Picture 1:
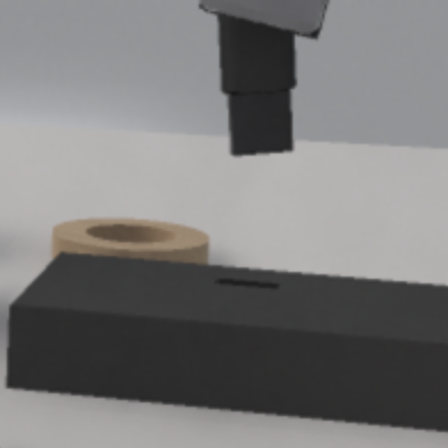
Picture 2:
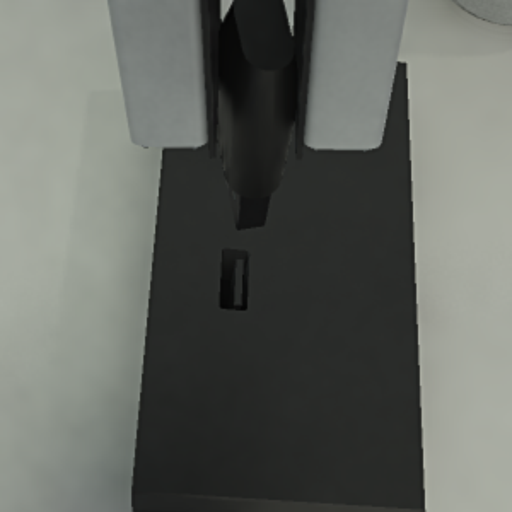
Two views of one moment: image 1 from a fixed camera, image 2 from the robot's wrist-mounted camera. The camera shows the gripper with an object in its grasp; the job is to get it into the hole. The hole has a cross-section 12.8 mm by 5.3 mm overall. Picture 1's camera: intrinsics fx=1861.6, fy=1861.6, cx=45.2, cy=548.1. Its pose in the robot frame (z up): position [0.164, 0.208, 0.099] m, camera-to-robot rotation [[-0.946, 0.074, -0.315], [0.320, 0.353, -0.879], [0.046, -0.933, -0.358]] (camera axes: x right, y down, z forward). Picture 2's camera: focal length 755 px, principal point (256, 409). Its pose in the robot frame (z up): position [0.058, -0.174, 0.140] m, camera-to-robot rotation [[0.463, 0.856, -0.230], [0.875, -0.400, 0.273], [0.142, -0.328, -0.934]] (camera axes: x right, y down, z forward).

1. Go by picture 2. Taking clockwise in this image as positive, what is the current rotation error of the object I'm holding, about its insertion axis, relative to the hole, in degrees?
-15°

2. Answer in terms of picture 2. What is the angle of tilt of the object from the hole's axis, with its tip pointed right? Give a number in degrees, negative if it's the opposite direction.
2

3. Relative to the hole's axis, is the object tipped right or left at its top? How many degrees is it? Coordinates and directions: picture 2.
left, 2°

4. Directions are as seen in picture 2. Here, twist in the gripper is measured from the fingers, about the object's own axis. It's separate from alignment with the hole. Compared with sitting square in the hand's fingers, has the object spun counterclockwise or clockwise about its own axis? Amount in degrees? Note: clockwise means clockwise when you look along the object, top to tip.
counterclockwise, 12°

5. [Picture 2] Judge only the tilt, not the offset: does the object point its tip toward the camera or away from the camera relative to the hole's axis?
away

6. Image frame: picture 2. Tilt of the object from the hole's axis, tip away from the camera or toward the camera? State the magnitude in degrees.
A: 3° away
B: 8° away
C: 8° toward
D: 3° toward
B

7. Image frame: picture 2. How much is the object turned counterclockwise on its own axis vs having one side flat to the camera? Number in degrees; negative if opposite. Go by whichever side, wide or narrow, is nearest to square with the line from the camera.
18
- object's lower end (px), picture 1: (261, 153)
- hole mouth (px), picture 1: (247, 283)
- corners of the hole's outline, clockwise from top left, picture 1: (217, 278), (280, 283), (277, 289), (214, 283)
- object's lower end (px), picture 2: (243, 193)
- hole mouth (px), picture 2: (234, 279)
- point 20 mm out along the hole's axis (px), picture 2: (248, 218)
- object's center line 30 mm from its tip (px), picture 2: (258, 68)
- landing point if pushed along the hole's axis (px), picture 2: (225, 275)
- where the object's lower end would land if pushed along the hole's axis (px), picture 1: (250, 282)

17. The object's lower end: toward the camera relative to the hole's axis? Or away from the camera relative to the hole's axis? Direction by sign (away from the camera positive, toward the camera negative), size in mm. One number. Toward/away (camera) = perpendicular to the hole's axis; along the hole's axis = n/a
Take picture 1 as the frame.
2

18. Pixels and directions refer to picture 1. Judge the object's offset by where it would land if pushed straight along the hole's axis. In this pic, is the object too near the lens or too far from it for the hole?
Too far
